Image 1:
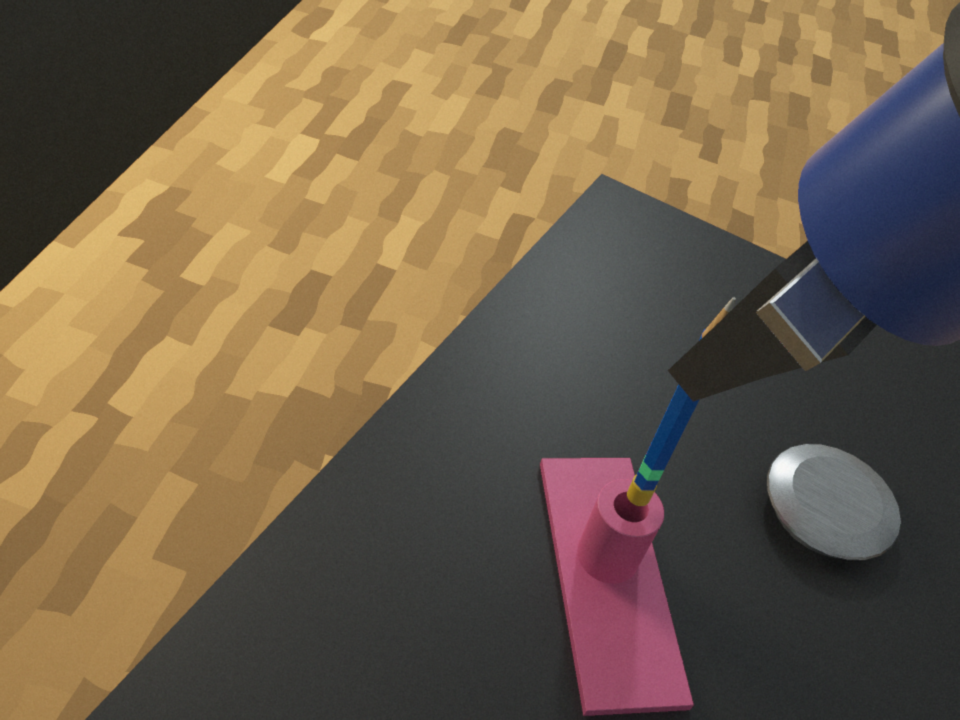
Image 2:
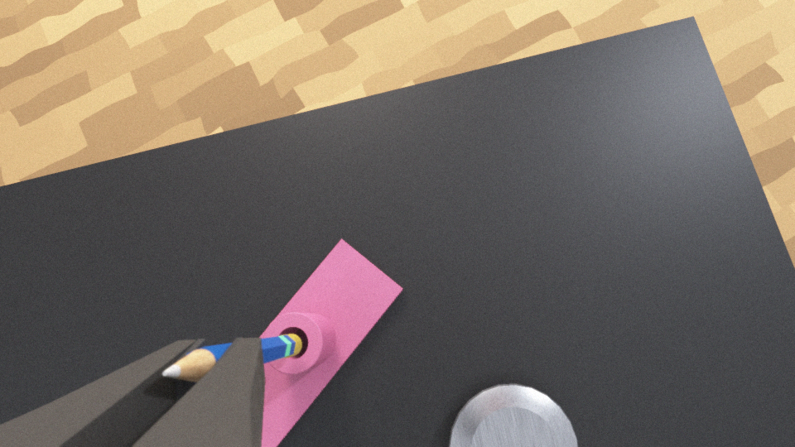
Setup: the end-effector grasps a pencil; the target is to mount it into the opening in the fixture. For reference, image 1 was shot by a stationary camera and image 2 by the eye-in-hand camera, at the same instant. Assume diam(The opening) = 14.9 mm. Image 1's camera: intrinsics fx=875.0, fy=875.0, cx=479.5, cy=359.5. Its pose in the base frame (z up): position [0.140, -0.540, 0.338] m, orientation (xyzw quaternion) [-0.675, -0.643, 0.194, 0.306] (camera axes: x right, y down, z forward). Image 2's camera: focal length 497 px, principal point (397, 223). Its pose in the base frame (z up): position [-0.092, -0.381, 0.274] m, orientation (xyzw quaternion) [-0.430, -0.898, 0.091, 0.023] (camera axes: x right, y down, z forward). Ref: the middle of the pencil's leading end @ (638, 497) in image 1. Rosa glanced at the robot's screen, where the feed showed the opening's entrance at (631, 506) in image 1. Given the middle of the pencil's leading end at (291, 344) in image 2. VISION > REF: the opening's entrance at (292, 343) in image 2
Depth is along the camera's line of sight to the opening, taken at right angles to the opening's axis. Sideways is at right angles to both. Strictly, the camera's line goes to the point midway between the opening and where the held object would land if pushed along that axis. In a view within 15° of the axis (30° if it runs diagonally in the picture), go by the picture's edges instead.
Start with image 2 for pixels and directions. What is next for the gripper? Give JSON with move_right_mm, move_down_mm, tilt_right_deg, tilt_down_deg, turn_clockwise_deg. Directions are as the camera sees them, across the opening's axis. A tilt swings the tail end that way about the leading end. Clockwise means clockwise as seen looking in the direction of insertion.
{"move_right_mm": -1.3, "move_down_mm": -0.5, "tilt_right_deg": 0, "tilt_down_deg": 0, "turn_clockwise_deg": 0}
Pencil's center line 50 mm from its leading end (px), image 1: (673, 423)
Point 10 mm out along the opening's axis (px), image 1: (637, 493)
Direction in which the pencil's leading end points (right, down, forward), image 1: [-0.13, 0.66, 0.74]
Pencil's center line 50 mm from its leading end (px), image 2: (256, 352)
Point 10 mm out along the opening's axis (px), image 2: (286, 344)
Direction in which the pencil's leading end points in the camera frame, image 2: [0.04, 0.18, 0.98]
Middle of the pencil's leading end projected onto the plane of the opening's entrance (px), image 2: (295, 344)
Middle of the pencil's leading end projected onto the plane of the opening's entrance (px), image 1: (633, 505)
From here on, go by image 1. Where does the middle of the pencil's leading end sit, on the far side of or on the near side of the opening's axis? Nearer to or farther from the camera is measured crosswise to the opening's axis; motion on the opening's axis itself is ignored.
Far side
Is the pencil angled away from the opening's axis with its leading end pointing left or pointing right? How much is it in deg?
0°
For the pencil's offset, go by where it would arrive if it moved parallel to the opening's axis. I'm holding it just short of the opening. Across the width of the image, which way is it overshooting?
To the right.
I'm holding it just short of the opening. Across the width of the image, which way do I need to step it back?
To the left.
